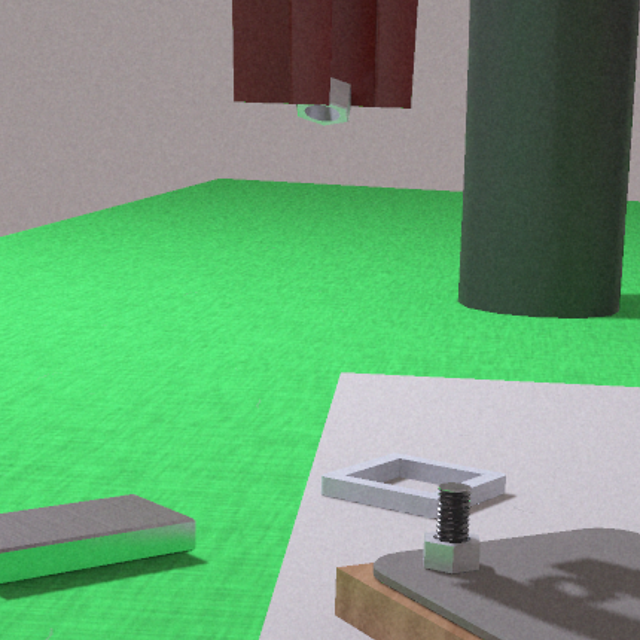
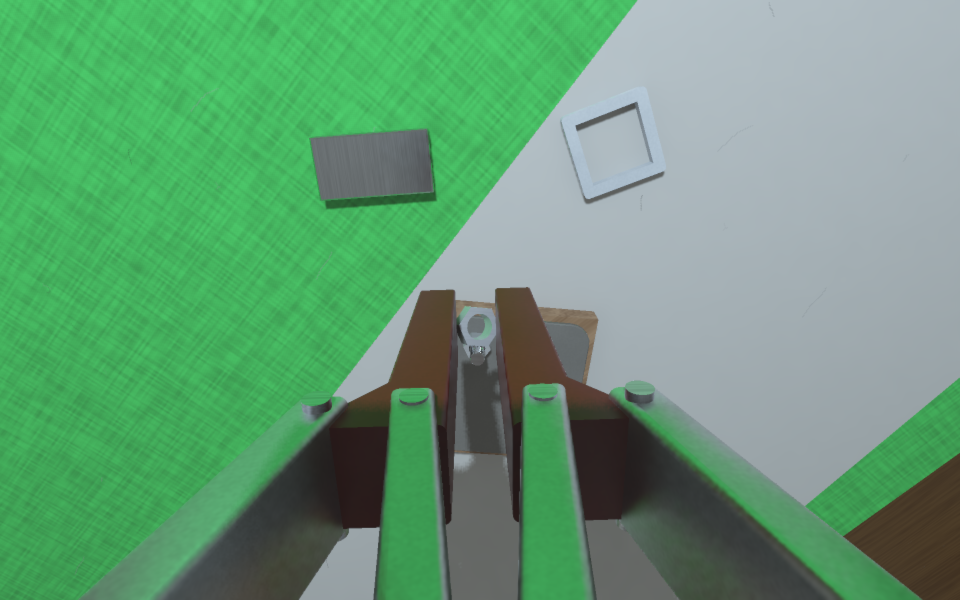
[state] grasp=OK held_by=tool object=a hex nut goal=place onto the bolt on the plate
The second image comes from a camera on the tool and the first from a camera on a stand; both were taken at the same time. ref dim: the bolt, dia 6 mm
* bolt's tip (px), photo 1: [455, 486]
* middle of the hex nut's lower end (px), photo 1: [322, 113]
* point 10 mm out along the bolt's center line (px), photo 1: [458, 430]
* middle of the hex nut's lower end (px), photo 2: [473, 325]
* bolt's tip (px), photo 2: [477, 359]
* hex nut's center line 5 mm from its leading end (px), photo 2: [479, 326]
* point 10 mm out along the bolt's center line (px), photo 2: [477, 371]
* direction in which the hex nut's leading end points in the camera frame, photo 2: [-0.34, -0.03, 0.94]
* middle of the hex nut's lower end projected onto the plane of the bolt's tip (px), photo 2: [471, 254]
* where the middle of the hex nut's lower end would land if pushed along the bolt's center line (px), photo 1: [310, 438]

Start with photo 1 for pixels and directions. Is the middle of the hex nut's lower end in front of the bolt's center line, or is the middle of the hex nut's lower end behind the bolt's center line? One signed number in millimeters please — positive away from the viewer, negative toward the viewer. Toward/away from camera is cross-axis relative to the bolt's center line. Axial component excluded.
33.1

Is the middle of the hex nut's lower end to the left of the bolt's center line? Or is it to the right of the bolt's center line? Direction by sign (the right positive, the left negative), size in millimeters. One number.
-27.0

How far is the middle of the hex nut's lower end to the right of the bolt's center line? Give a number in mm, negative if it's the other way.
-27.0

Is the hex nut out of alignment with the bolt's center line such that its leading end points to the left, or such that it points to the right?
left

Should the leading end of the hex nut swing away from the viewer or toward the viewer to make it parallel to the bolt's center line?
away

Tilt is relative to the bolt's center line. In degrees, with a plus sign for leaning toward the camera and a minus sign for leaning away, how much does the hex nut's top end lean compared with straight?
-27°
